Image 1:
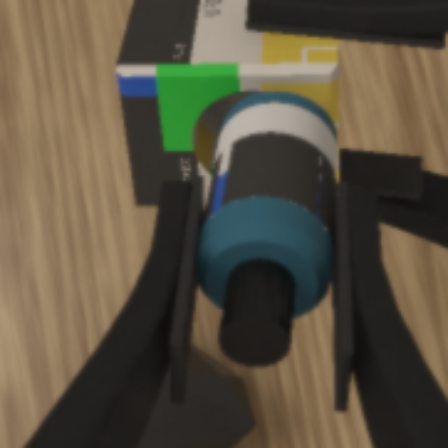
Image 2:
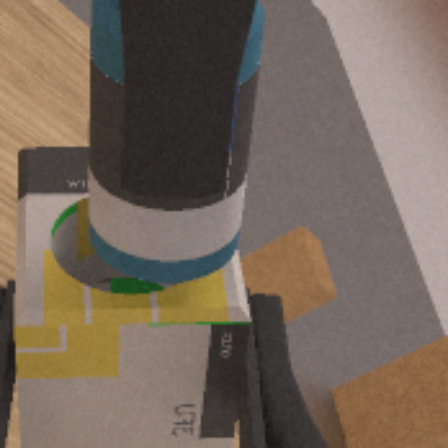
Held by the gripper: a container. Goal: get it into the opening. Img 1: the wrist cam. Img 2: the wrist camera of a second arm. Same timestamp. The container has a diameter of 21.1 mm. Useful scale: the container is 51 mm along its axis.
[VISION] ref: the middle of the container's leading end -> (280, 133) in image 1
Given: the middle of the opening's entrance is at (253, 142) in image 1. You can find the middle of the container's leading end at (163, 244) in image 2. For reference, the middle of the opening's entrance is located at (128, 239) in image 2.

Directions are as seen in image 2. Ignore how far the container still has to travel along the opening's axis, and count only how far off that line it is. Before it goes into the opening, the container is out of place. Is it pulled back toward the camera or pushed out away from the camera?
Pulled back

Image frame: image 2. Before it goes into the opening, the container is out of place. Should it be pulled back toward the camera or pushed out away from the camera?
Pushed out

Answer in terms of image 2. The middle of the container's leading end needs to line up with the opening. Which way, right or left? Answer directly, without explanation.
Left

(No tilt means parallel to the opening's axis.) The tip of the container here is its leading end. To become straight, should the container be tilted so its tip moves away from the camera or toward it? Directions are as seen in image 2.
It should be tilted so its tip moves away from the camera.

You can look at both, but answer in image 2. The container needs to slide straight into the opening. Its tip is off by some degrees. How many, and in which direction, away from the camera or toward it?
3 degrees, toward the camera.
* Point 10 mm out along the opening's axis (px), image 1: (251, 175)
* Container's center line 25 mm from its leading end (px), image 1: (268, 224)
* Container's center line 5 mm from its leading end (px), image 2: (164, 216)
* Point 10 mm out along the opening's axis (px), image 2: (130, 186)
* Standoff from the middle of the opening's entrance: 3.5 mm
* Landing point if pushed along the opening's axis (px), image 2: (161, 262)
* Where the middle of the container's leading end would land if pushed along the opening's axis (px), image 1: (280, 121)
